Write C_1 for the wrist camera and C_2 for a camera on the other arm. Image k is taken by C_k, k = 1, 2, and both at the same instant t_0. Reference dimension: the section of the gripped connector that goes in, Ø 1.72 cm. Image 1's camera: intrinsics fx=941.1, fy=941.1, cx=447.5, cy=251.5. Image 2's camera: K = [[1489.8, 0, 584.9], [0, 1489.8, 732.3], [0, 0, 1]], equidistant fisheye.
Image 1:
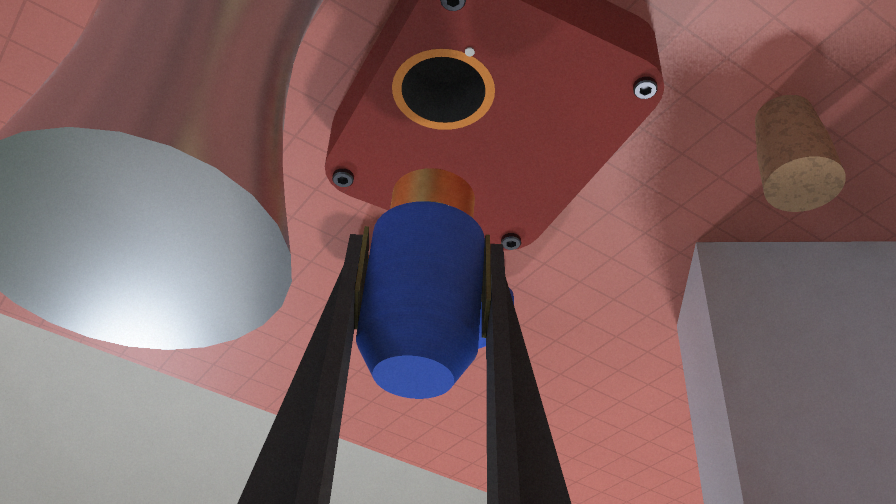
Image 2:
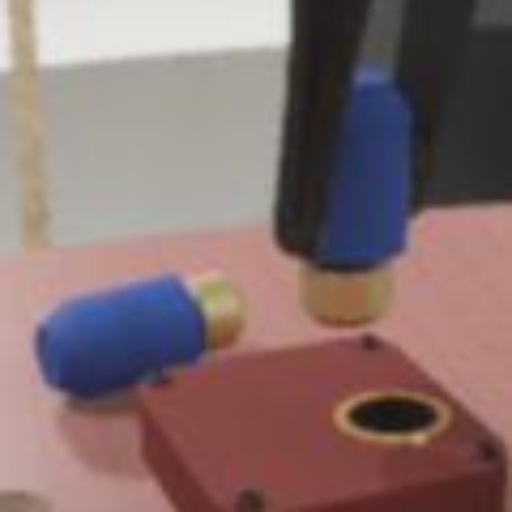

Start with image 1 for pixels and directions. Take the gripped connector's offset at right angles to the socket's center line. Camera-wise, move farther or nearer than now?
Nearer
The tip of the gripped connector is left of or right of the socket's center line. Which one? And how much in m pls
Left, 0.0006 m
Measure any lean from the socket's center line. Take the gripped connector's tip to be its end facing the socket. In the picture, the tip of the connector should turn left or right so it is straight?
left
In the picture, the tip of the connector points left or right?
right
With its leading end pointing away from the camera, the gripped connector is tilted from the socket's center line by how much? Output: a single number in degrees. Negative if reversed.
-2
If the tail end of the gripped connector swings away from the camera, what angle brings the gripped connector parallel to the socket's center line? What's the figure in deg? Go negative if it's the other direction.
-2
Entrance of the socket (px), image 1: [443, 90]
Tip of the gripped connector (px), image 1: [434, 188]
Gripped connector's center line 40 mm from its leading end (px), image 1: [416, 347]
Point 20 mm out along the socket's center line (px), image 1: [439, 155]
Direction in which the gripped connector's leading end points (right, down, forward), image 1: [0.07, -0.78, 0.63]
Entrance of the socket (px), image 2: [392, 415]
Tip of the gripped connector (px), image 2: [345, 317]
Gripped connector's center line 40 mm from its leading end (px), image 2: [348, 111]
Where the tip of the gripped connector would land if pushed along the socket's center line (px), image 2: [345, 395]
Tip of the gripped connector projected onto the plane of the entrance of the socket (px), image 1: [438, 135]
